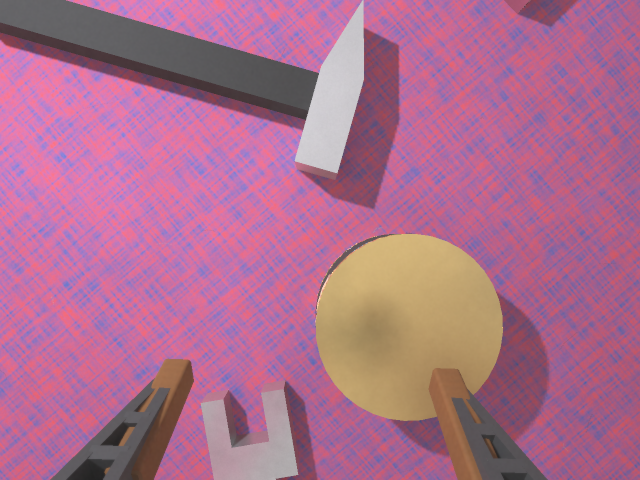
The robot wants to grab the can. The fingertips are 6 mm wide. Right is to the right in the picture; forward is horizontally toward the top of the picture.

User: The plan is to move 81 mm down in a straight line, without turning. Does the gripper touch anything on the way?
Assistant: Yes
